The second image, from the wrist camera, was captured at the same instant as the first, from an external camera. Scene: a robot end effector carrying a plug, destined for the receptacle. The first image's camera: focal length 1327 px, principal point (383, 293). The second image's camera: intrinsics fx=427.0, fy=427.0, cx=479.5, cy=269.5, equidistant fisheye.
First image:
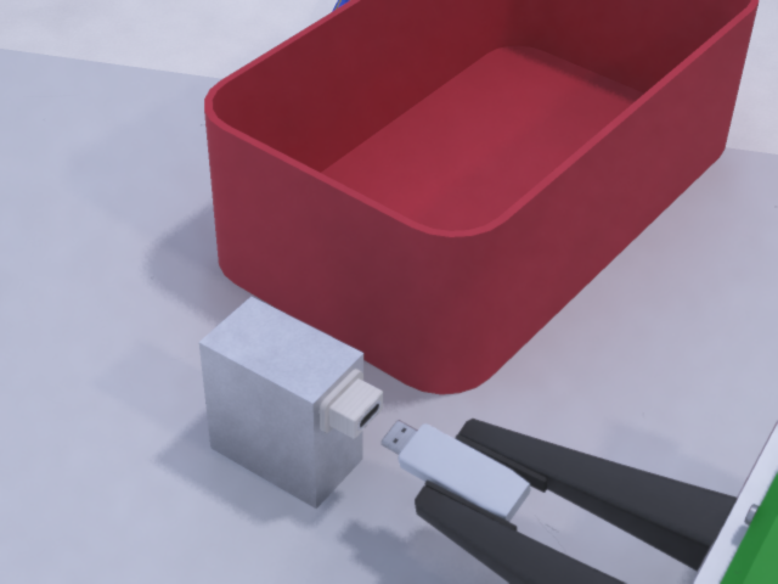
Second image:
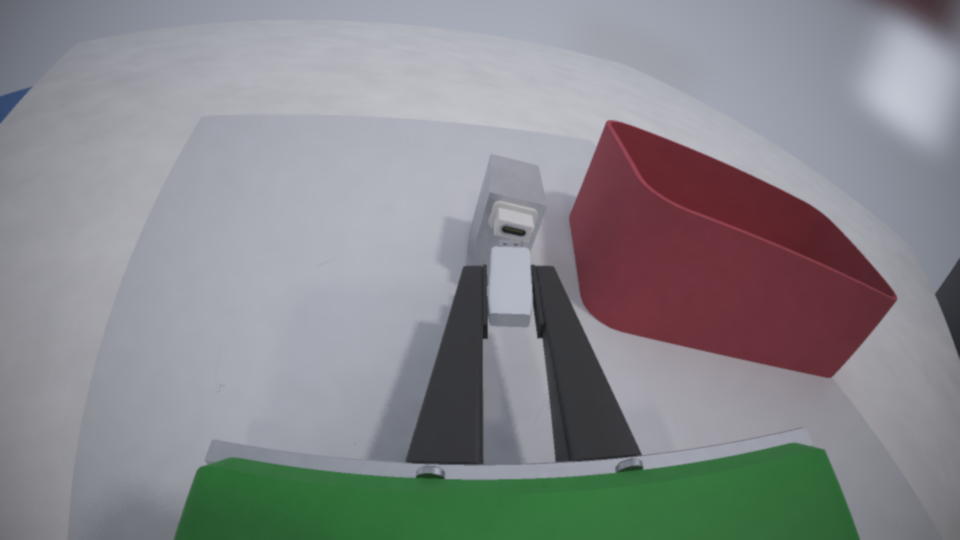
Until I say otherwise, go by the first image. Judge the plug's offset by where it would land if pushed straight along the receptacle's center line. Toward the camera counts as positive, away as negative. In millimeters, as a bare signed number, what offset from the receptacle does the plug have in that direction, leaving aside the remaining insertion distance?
0.9
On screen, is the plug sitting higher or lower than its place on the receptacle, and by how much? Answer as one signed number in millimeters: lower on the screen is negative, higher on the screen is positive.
-1.3 mm
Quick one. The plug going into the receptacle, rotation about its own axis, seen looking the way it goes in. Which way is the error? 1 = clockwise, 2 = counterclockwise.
2
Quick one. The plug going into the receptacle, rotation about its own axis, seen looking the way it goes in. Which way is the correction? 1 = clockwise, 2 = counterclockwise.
1
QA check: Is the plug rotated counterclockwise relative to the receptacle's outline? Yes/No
Yes
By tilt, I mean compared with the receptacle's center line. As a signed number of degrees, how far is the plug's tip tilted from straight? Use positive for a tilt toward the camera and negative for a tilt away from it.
-1.7°
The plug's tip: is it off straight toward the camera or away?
Away, by 1.7°.
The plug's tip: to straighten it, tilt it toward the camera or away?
Toward, by 1.7°.
